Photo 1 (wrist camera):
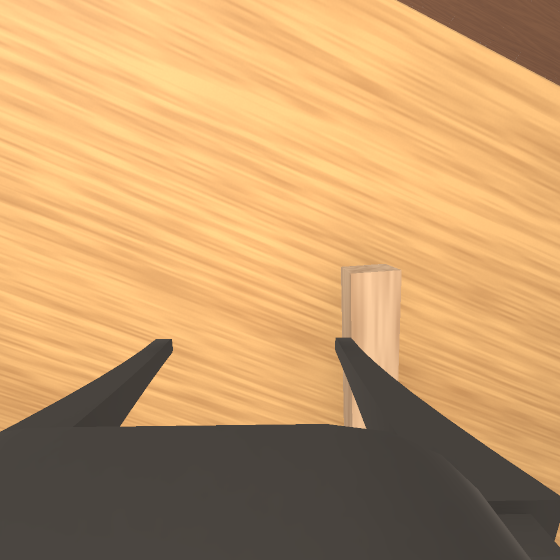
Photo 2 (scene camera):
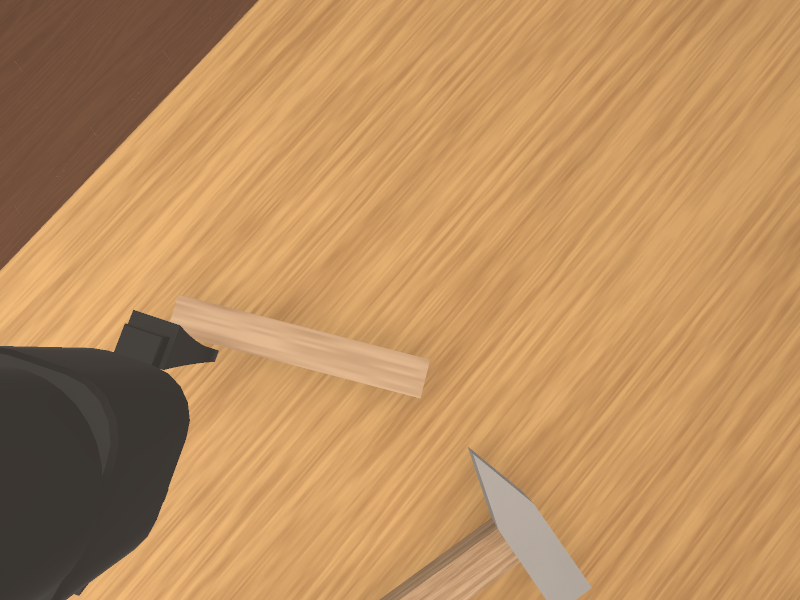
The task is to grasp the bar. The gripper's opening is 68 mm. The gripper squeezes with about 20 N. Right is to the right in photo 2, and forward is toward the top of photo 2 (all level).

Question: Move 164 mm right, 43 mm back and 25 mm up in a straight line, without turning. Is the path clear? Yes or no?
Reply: Yes
